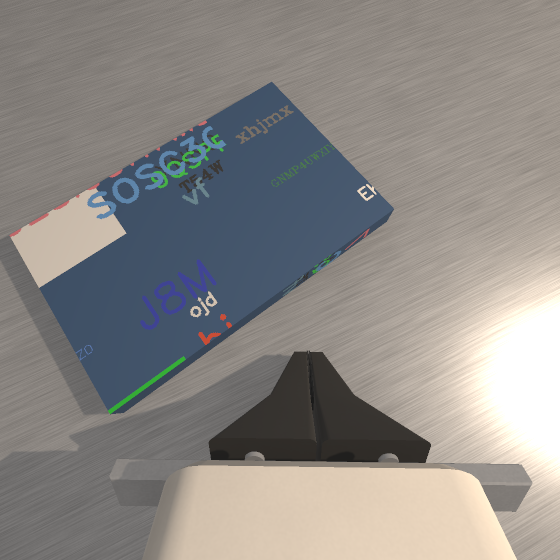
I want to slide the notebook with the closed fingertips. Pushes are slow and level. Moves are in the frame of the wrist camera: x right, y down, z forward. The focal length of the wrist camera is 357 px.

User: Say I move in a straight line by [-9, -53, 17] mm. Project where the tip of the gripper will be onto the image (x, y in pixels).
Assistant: [284, 235]

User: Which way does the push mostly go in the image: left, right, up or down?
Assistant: up

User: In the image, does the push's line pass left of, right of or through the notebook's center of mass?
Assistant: Right of it

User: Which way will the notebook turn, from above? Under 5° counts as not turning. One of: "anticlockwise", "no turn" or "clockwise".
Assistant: anticlockwise
